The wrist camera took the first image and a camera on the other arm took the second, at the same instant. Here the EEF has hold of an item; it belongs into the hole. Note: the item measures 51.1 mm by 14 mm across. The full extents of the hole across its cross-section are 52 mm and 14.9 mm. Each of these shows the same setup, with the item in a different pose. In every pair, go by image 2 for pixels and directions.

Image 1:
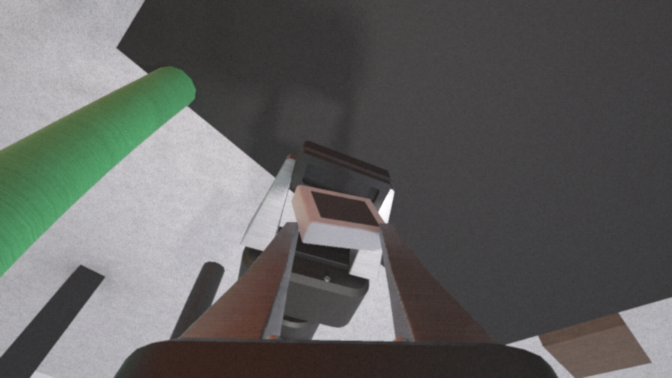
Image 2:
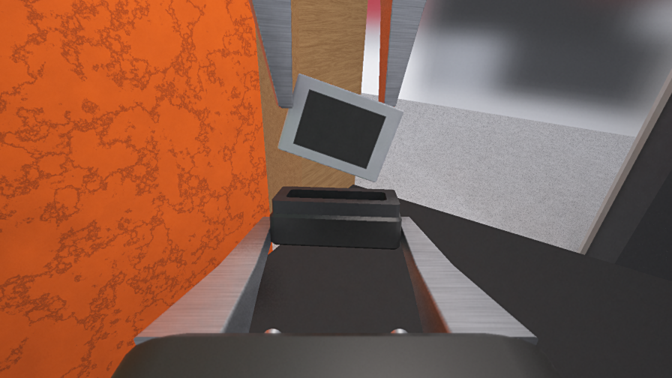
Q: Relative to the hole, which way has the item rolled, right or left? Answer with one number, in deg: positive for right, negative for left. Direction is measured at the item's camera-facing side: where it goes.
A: 0

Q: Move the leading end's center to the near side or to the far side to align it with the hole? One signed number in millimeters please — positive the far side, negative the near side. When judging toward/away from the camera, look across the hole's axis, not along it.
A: 3.5

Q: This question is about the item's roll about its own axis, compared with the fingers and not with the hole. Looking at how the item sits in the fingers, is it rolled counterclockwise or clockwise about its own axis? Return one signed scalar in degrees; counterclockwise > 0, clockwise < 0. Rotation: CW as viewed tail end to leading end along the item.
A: -22
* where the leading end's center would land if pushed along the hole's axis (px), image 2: (327, 196)
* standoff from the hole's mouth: 17.7 mm

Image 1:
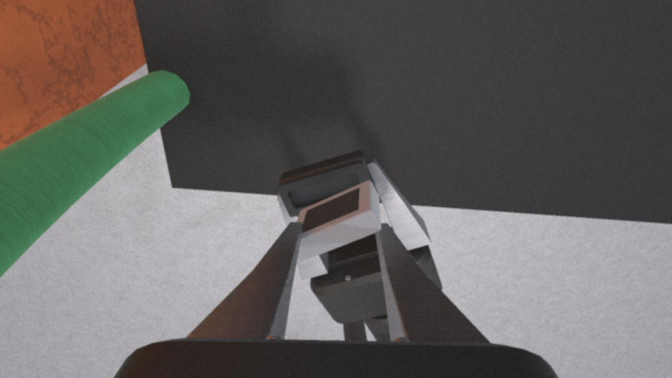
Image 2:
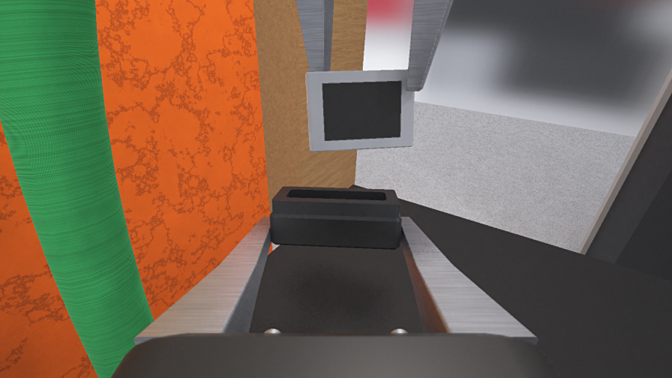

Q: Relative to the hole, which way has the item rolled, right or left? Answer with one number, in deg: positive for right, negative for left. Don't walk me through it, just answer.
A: 10

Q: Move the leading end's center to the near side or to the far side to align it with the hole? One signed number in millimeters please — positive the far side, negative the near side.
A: 0.0

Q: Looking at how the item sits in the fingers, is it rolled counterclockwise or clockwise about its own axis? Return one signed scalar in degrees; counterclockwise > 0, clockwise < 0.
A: 29
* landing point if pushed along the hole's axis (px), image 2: (358, 195)
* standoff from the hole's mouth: 25.3 mm

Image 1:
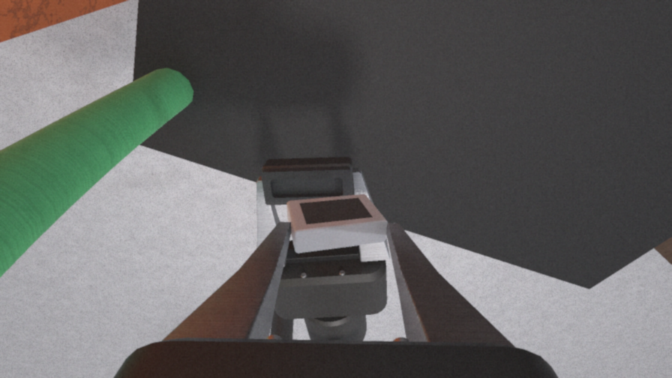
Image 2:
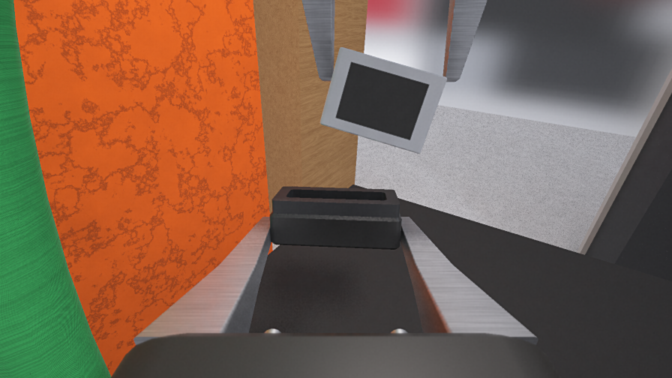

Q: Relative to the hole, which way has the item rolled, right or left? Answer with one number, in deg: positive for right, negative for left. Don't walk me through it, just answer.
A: -3

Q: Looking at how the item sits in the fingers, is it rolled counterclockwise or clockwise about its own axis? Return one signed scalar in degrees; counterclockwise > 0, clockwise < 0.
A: -1
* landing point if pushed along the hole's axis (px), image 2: (367, 195)
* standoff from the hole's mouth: 30.2 mm

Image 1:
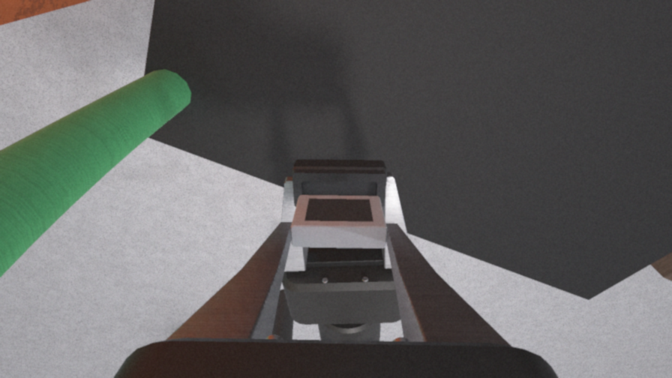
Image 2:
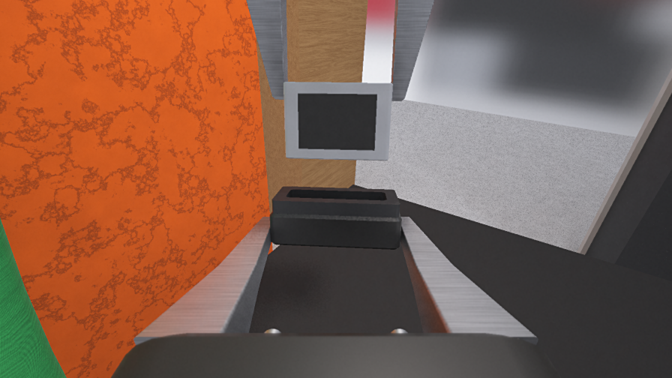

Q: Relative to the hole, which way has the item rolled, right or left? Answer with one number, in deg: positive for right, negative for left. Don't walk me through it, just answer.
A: 0

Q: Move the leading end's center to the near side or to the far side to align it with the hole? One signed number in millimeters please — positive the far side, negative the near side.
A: 0.0

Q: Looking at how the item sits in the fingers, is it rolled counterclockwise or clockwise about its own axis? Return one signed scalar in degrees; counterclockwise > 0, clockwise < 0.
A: 0
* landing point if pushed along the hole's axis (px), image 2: (336, 194)
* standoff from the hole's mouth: 20.1 mm
